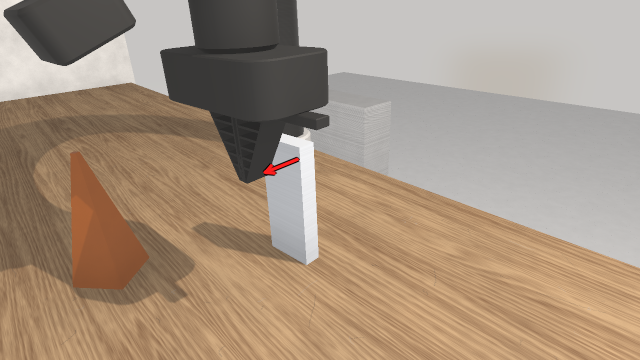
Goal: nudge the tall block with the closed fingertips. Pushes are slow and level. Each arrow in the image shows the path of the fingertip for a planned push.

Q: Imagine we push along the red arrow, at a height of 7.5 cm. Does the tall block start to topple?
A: Yes.
